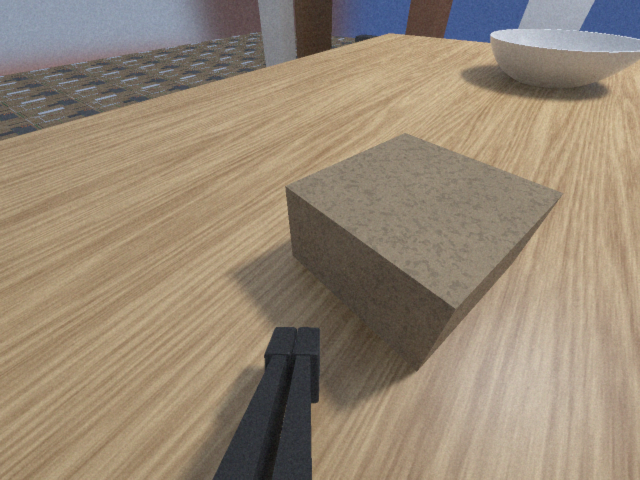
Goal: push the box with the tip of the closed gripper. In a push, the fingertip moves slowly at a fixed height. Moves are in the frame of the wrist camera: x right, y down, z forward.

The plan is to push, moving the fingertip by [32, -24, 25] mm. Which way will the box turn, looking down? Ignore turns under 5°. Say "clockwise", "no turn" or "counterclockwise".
no turn
